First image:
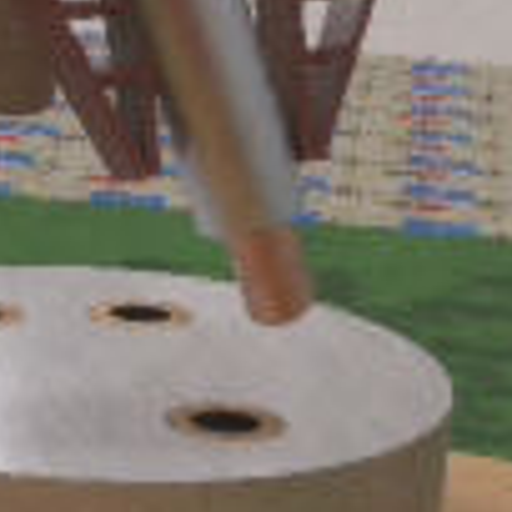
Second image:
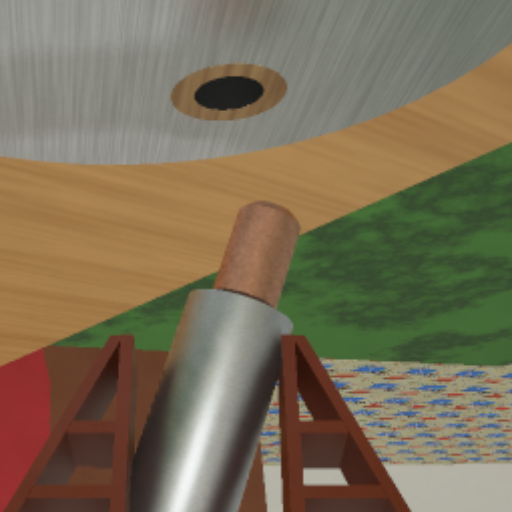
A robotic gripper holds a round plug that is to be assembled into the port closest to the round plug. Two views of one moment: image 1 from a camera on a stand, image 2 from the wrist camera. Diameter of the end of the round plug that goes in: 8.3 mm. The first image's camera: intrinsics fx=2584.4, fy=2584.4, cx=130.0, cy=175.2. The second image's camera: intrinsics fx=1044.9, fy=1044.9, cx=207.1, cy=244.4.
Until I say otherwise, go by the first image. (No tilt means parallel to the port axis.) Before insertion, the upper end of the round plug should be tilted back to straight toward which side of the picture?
Right

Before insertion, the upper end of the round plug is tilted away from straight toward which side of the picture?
Left

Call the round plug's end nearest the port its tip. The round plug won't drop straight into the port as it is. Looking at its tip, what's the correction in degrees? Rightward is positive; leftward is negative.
-20°

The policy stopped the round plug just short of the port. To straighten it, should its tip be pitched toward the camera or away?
Its tip should be pitched toward the camera.

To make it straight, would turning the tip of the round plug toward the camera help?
Yes

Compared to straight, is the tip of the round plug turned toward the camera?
No

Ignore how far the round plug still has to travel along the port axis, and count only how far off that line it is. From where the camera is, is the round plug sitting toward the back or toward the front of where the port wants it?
front

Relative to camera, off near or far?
Near

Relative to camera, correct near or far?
Far

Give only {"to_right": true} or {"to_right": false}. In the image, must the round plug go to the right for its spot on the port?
{"to_right": false}
